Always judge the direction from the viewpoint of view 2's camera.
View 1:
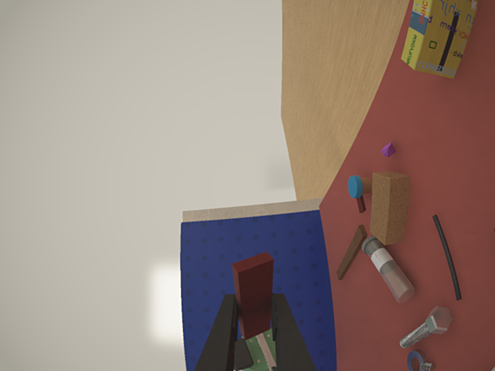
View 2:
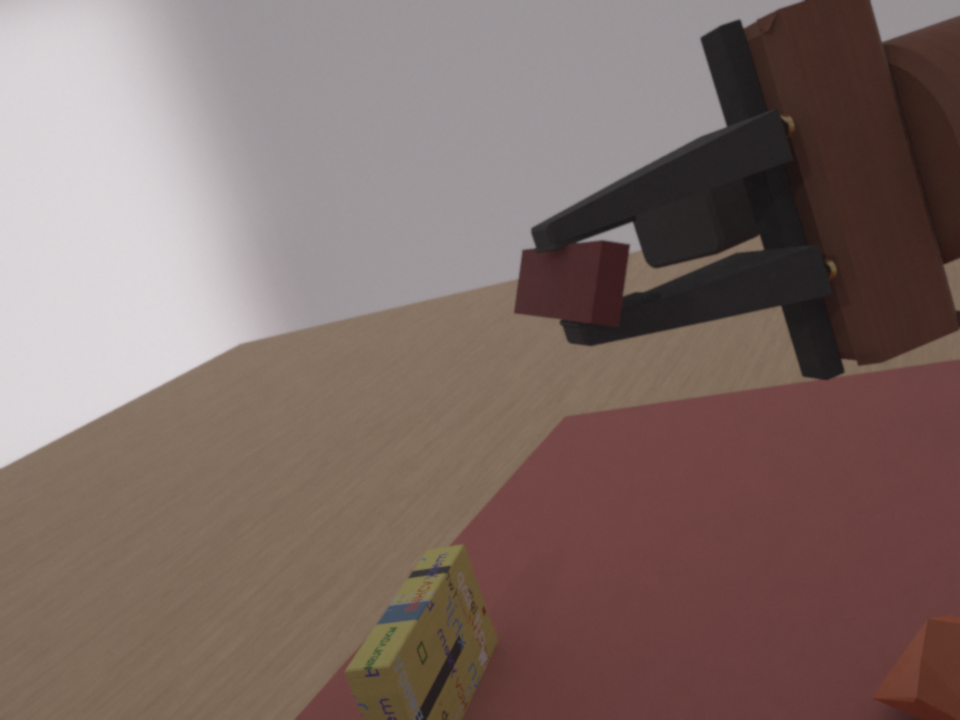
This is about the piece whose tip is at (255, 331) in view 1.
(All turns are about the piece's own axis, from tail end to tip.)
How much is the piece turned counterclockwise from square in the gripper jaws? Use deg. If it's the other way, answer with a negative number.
-27
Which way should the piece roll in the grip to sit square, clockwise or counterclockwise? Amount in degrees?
27° counterclockwise
